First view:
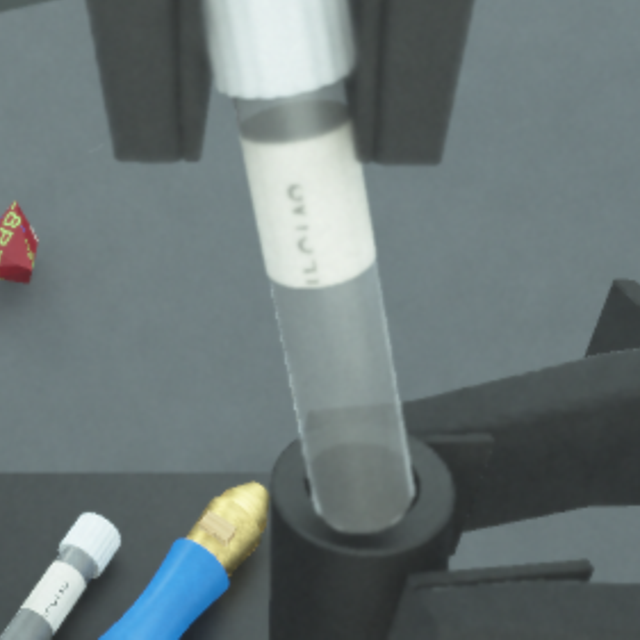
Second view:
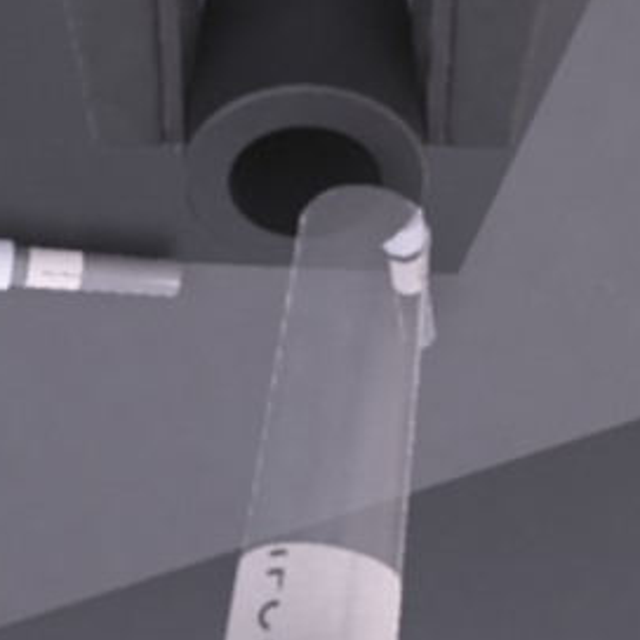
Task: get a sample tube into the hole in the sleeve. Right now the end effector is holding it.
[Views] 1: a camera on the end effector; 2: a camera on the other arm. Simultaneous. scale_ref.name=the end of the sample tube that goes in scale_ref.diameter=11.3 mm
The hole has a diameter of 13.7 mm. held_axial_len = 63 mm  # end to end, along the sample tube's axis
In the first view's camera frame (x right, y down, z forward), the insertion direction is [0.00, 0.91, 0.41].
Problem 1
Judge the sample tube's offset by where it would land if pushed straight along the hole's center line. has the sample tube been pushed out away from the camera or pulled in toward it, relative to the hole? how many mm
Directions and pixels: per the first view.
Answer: pulled in toward the camera, 6 mm
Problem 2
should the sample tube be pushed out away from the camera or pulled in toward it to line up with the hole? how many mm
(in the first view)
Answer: pushed out away from the camera, 6 mm
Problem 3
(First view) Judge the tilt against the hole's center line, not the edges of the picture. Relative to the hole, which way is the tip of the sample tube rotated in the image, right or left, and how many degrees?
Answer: Right, 10.9 degrees
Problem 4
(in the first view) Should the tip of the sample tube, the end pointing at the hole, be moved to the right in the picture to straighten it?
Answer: No
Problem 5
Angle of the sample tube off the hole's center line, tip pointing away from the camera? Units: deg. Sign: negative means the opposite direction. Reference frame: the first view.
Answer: -3.4
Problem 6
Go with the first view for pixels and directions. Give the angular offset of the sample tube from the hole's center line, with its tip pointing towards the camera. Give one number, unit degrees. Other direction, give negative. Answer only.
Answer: 3.4
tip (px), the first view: (364, 501)
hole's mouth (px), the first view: (362, 481)
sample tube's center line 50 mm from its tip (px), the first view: (289, 88)
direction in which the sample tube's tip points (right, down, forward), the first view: [0.18, 0.93, 0.33]
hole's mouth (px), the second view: (305, 184)
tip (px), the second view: (366, 222)
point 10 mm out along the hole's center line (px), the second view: (304, 268)
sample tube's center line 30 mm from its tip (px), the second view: (321, 562)
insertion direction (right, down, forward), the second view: [-0.02, -0.63, 0.77]
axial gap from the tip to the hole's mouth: 2 mm
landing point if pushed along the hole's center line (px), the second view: (365, 202)
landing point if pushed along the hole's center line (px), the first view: (363, 518)
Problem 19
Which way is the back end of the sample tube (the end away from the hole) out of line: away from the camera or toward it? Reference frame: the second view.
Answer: Away from the camera
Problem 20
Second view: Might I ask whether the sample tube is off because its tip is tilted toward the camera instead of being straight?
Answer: Yes
